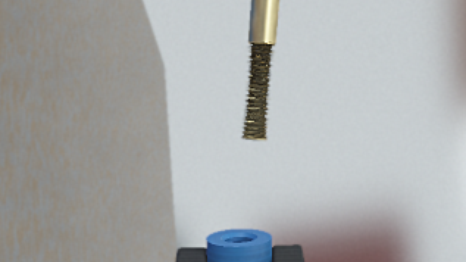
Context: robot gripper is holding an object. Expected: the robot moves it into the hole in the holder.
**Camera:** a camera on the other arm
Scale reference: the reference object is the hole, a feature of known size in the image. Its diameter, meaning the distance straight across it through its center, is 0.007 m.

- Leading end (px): (254, 139)
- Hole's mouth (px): (239, 237)
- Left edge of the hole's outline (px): (224, 237)
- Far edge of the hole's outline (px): (239, 233)
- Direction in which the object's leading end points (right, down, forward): [-0.07, 0.94, 0.33]
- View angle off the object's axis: 85 degrees
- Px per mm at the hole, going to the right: 4.3
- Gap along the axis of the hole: 22 mm
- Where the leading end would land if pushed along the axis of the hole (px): (255, 238)
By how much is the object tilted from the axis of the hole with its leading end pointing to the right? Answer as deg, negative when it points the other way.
-6
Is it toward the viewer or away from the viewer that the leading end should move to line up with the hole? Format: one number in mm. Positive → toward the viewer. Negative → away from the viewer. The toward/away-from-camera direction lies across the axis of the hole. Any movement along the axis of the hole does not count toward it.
-1
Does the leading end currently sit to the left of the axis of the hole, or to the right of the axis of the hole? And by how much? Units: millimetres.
Right, 4 mm
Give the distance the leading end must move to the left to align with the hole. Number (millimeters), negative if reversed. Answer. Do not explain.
+4
